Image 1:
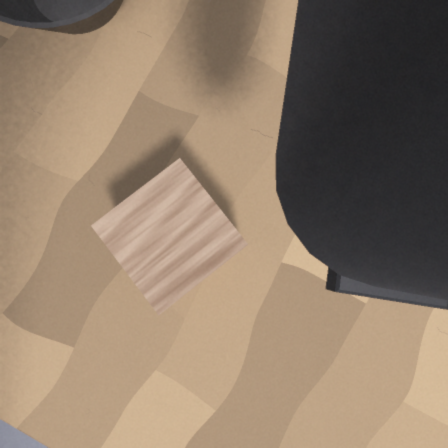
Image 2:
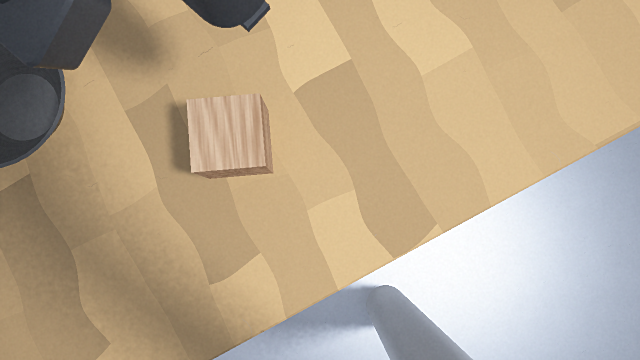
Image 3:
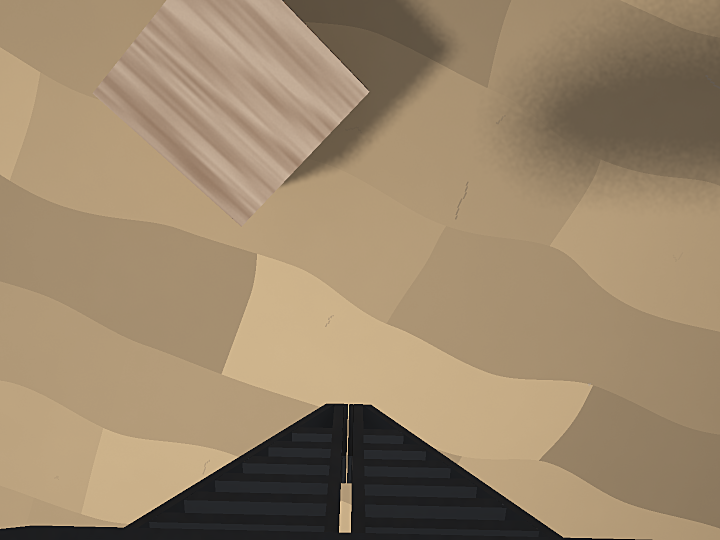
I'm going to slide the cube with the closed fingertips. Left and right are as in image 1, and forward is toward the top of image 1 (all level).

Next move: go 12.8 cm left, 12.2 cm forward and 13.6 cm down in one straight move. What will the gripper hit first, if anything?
The bowl
